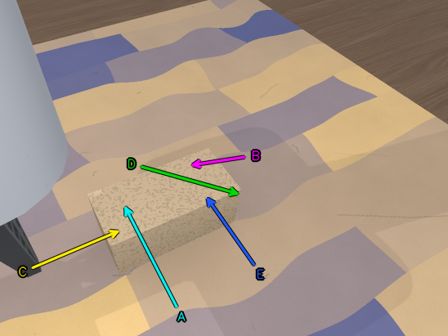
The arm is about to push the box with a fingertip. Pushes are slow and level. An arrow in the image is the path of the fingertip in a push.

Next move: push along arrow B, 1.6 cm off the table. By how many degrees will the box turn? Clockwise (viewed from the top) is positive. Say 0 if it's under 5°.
-9
